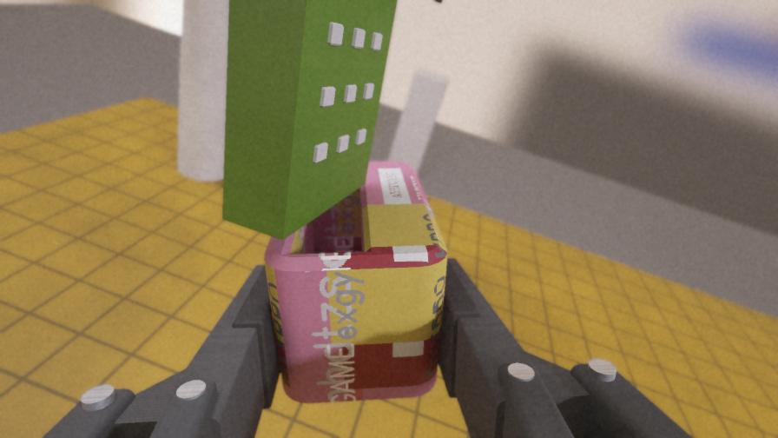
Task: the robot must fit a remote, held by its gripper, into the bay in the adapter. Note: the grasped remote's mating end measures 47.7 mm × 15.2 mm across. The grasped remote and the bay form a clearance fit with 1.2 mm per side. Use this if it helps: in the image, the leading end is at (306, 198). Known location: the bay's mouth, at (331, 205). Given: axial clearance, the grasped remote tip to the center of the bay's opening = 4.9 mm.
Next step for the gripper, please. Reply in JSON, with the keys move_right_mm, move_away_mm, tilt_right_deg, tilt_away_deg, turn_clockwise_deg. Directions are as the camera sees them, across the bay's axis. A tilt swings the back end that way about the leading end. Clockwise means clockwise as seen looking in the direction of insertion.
{"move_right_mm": 6.7, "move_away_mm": 5.6, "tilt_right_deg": -11, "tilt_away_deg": -1, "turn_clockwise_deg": -23}

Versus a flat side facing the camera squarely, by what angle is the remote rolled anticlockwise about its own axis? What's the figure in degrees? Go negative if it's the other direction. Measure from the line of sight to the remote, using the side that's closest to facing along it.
-26.3
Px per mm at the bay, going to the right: 3.5
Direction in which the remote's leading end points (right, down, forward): [-0.19, 0.90, 0.40]
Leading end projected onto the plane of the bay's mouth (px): (307, 215)
